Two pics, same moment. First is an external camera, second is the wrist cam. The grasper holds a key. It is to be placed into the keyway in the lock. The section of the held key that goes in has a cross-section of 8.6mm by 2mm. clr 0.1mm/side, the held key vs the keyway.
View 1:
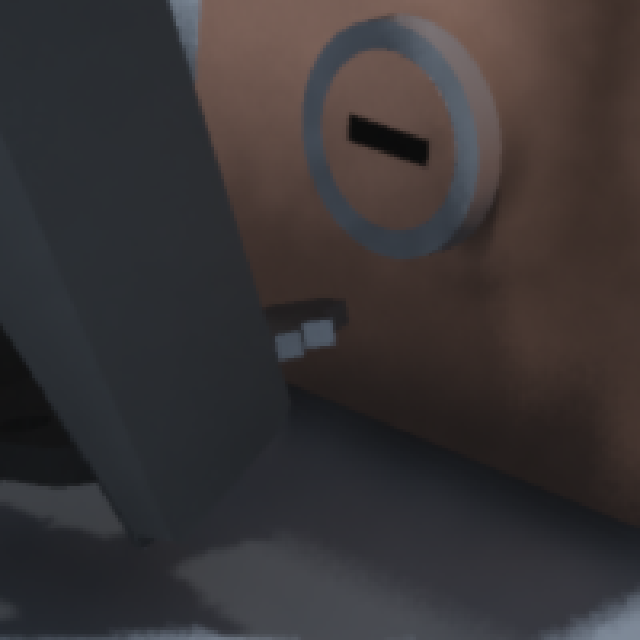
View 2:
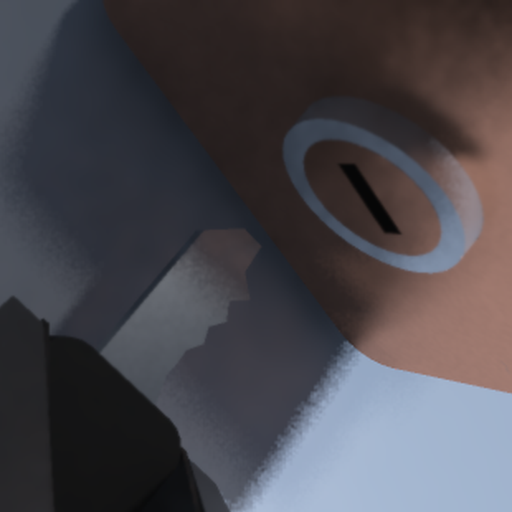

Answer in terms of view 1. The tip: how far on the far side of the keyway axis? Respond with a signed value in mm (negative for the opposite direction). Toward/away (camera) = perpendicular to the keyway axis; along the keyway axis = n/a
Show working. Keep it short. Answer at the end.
View 1: tip at (335, 310), keyway at (387, 140)
View 2: tip at (248, 237), keyway at (370, 199)
Let g be the gap along the axis, d the offset away from view 1's camera, and s the offset downward in view 1
s ≈ 12.0 mm
In view 1 it looks 7.3 mm out along the axis: 0.7 g + 0.71 d - 0.02 s = 7.3
In view 2 it looks -7.0 mm across the axis (right is positive): -0.99 d - 0.14 s = -7.0
Solving: g = 5.3 mm, d = 5.4 mm
So: 5.4
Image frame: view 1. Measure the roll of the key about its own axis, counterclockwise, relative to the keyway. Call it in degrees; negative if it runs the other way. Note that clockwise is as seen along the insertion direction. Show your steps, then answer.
Across its tip, its midline runs from (333, 298) to (337, 322)
Matched to the keyway, that would run from (335, 298) to (335, 322)
So it's rolled about 12° counterclockwise
So: 12
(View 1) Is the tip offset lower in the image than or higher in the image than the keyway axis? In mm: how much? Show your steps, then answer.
Tip at (335, 310), keyway at (387, 140)
Gap along the axis ≈ 5.3 mm
Pushed straight in, it lands at (381, 297)
Its miss has a component of 150.1 px down in the image
Scale that way ≈ 12.46 px/mm
Offset = 150.1 / 12.46 = 12.0 mm
So: 12.0 mm lower
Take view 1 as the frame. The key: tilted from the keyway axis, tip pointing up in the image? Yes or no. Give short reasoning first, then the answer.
Tip at (335, 310)
30 mm back along its center line: (65, 427)
If it were straight, that would be at (55, 391)
The difference has a component of 36.8 px down in the image
At about 13.41 px/mm, that's 36.8 / 13.41 = 2.7 mm
Its rear end leans asin(2.7 / 30) = 5° that way, so its tip points up in the image
So: yes
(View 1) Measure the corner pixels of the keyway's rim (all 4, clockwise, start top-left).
(348, 112), (430, 140), (427, 168), (346, 140)
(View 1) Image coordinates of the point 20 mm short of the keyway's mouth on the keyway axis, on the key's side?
(207, 184)
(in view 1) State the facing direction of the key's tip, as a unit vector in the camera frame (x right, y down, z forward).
[0.70, -0.31, 0.65]
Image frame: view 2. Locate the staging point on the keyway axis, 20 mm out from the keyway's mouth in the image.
(236, 364)
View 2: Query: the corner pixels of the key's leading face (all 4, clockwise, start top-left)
(235, 229), (244, 228), (261, 246), (252, 246)
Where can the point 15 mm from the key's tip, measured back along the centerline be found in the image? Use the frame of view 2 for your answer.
(152, 351)
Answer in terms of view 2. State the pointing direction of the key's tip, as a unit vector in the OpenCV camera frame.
[0.64, -0.76, 0.07]
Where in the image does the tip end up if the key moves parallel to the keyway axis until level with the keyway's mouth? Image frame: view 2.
(280, 198)
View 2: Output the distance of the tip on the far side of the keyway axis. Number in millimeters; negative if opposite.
11.4
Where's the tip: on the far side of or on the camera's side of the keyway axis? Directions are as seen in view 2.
far side
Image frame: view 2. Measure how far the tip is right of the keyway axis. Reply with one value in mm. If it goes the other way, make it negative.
-6.6
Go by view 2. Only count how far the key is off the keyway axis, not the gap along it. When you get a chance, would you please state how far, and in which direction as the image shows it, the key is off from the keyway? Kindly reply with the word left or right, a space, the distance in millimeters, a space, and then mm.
left 6.6 mm
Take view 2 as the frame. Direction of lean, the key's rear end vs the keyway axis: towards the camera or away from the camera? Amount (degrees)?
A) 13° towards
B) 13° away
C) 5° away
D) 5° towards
C
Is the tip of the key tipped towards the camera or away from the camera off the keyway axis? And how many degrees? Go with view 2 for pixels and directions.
5° towards
